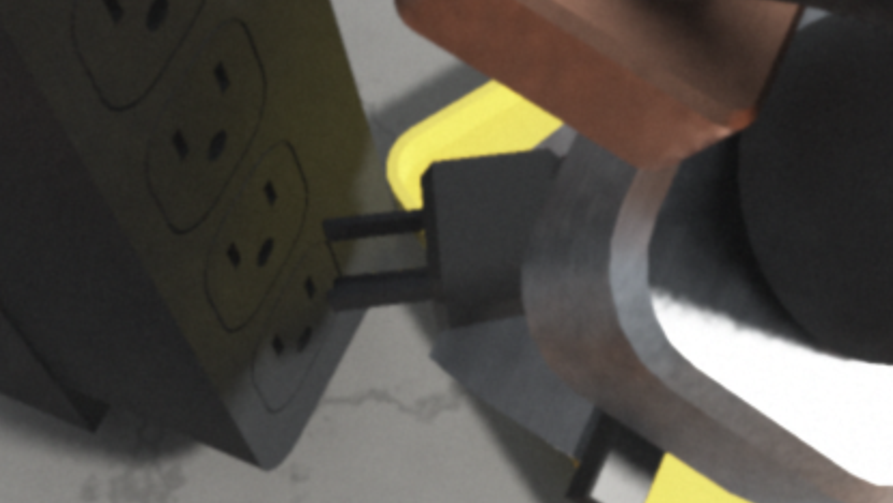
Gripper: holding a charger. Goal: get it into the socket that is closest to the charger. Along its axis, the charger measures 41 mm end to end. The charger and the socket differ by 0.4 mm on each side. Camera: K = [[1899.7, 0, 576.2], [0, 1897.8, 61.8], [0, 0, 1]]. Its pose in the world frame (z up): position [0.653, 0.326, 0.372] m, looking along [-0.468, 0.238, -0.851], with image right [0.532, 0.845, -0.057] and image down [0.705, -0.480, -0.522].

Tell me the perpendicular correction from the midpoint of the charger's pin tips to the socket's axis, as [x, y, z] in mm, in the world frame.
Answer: [-1.1, 1.6, 0.1]
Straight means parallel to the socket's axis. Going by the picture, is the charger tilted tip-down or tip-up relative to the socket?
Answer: tip-down
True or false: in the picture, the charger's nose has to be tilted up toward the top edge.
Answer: True
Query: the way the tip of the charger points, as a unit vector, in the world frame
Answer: [-0.43, -0.90, 0.03]
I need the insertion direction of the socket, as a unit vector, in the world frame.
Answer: [-0.83, -0.56, 0.00]
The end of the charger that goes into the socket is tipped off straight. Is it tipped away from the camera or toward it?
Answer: toward
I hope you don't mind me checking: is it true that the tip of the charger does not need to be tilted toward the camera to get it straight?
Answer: Yes
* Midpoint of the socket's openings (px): [258, 237]
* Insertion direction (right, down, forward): [-0.91, -0.32, 0.26]
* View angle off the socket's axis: 68 deg
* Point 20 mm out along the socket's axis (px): [361, 277]
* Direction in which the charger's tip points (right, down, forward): [-0.99, 0.11, -0.04]
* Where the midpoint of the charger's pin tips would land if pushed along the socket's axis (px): [253, 247]
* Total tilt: 31 deg
